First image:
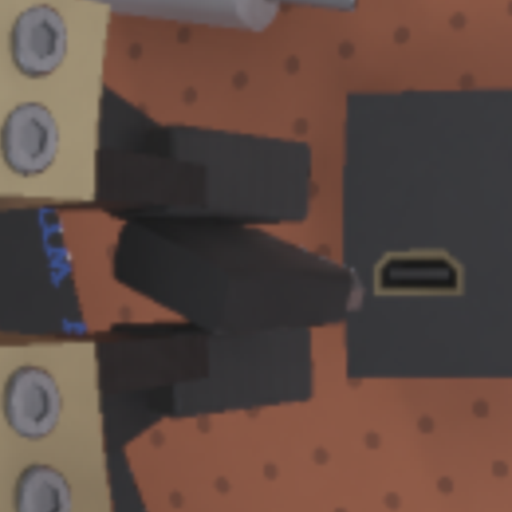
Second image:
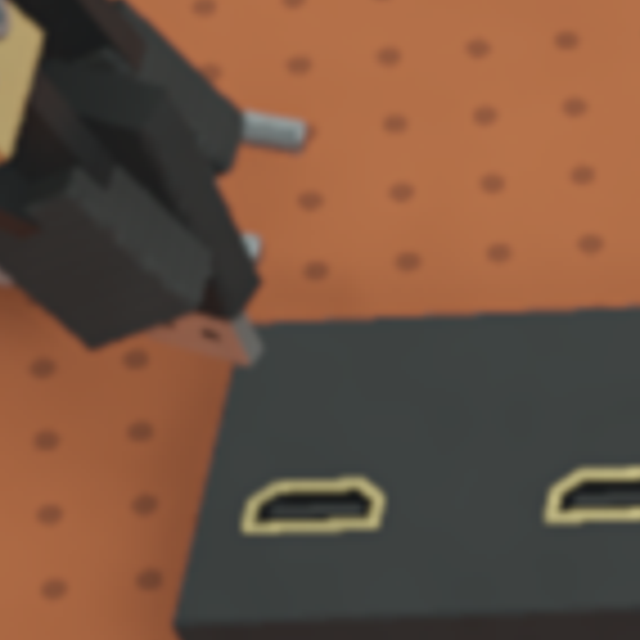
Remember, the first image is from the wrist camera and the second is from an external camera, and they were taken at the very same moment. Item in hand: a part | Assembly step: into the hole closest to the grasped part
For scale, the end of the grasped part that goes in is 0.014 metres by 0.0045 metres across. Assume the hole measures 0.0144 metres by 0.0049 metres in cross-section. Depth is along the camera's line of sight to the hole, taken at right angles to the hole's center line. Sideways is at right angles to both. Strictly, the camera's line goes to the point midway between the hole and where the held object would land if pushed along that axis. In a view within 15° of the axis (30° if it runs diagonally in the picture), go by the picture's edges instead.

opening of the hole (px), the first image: (417, 273)
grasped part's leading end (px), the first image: (323, 274)
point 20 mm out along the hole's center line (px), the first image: (368, 276)
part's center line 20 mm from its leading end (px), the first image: (254, 275)
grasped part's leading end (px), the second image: (210, 339)
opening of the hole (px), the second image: (314, 505)
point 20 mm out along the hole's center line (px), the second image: (260, 395)
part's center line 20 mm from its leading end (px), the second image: (152, 218)
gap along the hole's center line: 29.6 mm
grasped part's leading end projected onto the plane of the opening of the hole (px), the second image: (292, 504)
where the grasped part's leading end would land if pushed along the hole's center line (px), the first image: (402, 271)

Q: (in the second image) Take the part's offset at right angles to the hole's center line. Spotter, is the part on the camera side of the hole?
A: No

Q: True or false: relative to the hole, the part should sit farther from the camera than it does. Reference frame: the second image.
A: False

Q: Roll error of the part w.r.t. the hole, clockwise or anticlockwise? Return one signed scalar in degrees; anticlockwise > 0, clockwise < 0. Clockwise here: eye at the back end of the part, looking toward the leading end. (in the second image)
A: -19.8
